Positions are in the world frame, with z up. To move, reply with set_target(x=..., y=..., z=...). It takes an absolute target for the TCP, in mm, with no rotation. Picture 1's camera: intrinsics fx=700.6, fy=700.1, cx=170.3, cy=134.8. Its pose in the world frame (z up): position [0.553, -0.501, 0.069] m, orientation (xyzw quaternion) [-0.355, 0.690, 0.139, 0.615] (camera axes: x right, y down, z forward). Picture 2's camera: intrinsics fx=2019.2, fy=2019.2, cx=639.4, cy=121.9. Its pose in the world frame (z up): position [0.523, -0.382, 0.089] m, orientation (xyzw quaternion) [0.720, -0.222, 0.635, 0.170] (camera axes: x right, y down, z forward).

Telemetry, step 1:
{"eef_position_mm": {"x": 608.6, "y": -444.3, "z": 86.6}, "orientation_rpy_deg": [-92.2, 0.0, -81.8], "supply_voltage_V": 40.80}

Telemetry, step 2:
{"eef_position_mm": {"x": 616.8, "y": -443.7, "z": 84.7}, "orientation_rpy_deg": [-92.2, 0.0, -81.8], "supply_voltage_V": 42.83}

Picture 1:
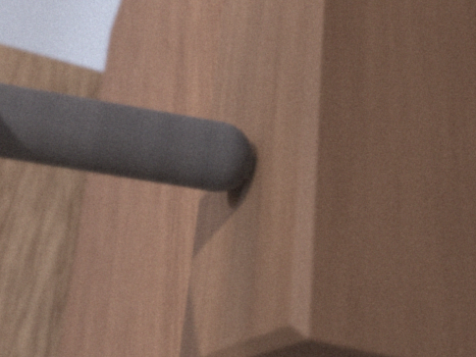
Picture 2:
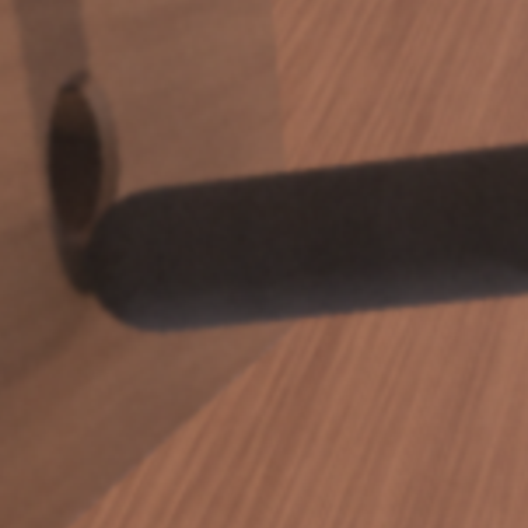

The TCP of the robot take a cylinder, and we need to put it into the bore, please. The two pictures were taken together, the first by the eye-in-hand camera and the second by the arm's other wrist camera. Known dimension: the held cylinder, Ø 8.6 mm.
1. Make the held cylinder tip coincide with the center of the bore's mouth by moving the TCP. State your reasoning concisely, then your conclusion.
Now at {"x": 616.8, "y": -443.7, "z": 84.7}
Move by {"x": 3.2, "y": 5.5, "z": -0.2}
x: 616.8 + 3.2 = 620.0
y: -443.7 + 5.5 = -438.2
z: 84.7 - 0.2 = 84.5
=> set_target(x=620.0, y=-438.2, z=84.5)

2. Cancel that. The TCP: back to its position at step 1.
set_target(x=608.6, y=-444.3, z=86.6)

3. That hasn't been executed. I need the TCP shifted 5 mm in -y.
set_target(x=616.8, y=-448.7, z=84.7)
